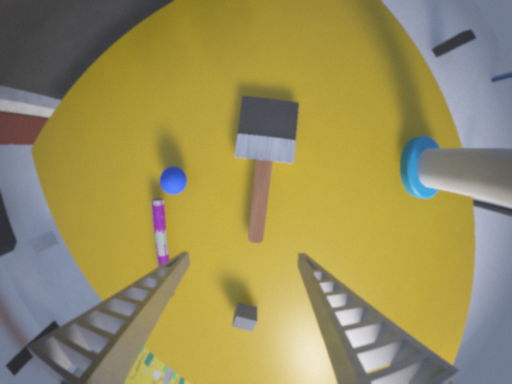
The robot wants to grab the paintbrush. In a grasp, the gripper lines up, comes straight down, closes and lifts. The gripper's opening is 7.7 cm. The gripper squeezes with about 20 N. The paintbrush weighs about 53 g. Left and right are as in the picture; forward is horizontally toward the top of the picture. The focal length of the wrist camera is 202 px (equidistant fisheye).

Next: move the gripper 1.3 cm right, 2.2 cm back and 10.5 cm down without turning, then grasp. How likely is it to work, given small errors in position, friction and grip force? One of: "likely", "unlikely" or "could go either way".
likely

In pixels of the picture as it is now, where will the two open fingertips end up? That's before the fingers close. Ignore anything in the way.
[228, 236] and [291, 236]
